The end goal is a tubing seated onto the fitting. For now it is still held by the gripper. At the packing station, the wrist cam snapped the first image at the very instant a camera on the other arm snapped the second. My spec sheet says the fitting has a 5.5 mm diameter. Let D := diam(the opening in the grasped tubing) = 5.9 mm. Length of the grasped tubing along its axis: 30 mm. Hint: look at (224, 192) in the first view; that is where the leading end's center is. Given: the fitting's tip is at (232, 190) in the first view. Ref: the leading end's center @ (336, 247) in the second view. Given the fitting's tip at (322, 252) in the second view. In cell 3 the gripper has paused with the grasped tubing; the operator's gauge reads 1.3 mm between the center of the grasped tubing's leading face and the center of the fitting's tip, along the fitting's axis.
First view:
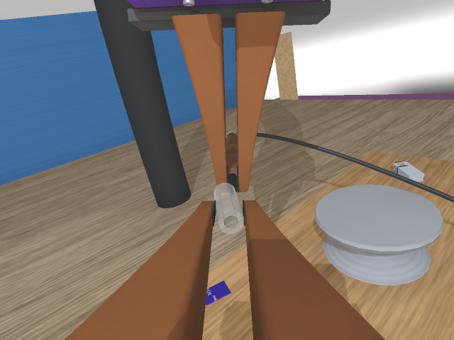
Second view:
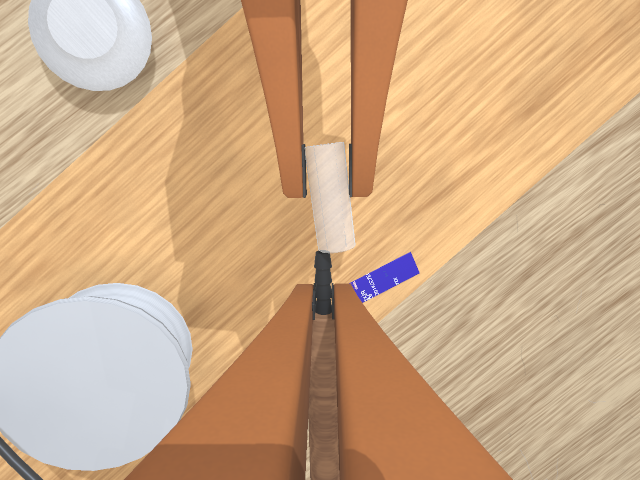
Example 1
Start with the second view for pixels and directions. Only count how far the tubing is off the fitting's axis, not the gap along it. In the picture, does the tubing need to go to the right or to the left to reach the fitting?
It needs to go to the left.

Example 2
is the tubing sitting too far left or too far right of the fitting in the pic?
too far right

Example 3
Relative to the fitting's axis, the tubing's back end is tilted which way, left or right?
left

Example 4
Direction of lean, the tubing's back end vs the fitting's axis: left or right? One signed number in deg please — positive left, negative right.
+6
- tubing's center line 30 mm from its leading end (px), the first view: (231, 221)
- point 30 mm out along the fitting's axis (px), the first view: (233, 220)
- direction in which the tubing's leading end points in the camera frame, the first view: [-0.09, -0.33, 0.94]
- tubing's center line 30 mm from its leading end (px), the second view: (323, 145)
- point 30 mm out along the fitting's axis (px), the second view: (320, 149)
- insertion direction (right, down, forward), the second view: [0.02, 0.96, 0.27]
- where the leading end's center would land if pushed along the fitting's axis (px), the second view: (336, 251)
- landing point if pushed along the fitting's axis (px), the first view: (224, 191)

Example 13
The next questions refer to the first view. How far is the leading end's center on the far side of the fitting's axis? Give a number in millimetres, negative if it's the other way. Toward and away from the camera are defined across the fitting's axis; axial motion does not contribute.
+0.5
